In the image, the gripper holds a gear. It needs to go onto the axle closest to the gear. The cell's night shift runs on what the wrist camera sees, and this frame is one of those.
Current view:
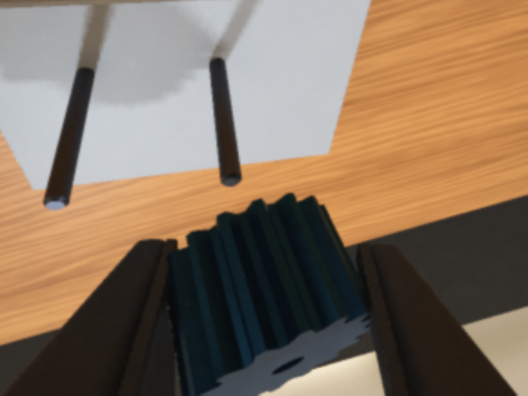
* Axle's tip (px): [231, 182]
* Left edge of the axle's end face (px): [223, 184]
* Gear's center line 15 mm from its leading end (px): [273, 319]
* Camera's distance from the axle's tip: 10.8 cm
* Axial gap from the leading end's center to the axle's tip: 0.016 m
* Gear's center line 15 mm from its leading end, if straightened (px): [260, 323]
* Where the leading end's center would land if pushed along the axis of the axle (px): [240, 179]

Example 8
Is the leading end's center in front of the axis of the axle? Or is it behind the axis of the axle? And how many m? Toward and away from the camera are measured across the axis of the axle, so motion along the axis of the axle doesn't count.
0.001 m in front

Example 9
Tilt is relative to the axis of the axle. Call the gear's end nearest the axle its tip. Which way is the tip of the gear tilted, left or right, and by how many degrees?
Left, 10 degrees

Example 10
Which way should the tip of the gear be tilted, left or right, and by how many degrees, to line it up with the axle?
Right, 10 degrees

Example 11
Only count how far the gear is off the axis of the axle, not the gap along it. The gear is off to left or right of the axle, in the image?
Right

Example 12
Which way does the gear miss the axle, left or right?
right

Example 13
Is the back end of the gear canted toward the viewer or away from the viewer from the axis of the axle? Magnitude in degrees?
1 deg away
